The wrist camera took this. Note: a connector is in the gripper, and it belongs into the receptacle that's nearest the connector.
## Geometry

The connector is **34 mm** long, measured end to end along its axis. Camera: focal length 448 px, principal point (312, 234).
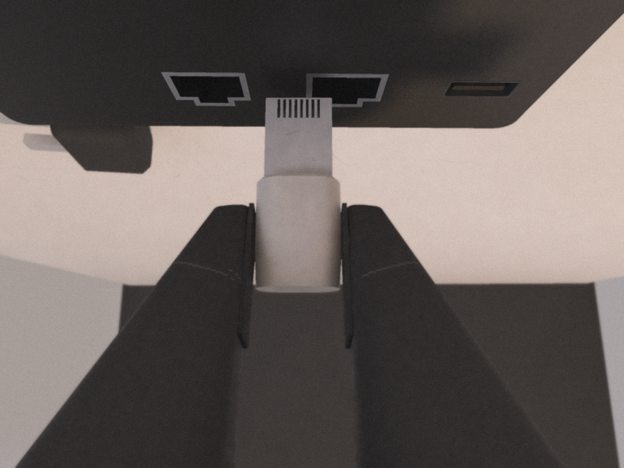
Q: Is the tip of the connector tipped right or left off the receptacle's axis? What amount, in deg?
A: 0 degrees
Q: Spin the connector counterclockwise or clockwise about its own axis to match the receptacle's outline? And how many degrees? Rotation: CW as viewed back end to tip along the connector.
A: clockwise, 1 degree
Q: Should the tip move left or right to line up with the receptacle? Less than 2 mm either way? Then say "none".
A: right
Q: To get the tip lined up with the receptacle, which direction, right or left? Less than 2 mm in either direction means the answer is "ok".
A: right
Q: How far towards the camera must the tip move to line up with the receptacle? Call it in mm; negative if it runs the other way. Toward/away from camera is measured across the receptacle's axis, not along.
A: 0.4
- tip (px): (299, 106)
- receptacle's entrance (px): (345, 88)
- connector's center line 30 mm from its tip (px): (298, 268)
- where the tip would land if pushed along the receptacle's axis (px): (299, 90)
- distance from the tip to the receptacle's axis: 8.5 mm
